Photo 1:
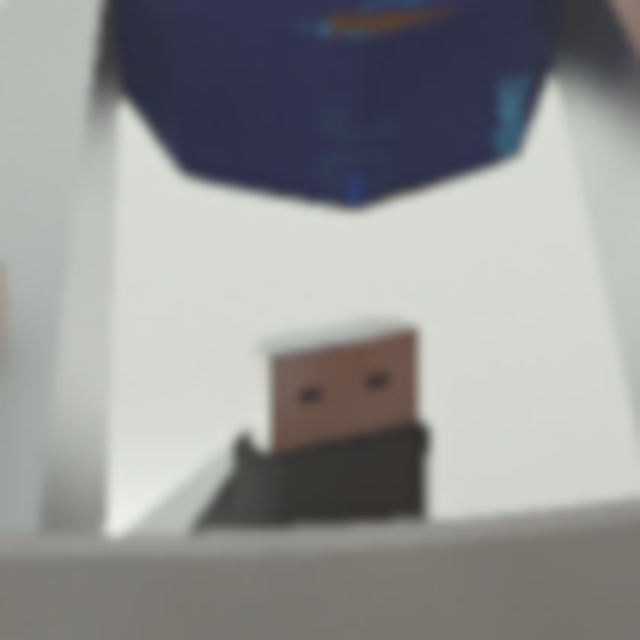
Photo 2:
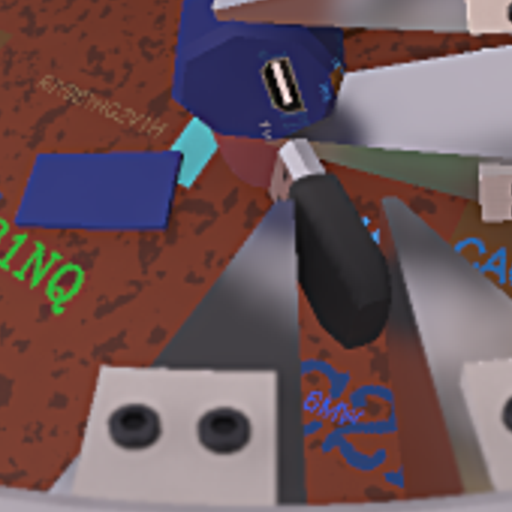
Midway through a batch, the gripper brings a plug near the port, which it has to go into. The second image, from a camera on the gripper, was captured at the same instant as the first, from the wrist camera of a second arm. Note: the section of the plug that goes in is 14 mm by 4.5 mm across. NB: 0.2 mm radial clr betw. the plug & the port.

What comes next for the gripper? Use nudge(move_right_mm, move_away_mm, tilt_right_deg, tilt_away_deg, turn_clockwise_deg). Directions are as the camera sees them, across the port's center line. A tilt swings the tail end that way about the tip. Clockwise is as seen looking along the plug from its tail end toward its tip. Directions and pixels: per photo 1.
nudge(0.6, 0.6, 0, 21, -25)
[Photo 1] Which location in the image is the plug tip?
(331, 333)
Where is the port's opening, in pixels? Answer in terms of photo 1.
(339, 137)
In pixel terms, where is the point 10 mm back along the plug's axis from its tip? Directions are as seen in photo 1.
(332, 440)
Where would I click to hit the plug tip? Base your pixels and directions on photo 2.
(285, 168)
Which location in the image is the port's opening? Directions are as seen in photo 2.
(282, 87)
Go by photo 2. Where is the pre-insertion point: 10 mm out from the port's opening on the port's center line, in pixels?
(282, 128)
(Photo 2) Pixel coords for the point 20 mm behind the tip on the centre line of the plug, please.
(332, 257)
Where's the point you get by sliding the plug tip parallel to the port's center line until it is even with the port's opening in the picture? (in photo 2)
(284, 84)
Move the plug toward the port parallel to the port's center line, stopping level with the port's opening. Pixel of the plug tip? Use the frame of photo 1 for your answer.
(332, 141)
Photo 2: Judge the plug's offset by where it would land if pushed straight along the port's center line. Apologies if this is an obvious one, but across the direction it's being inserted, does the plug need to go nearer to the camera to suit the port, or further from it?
further
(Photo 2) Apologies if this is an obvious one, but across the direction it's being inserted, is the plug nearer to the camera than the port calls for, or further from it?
nearer
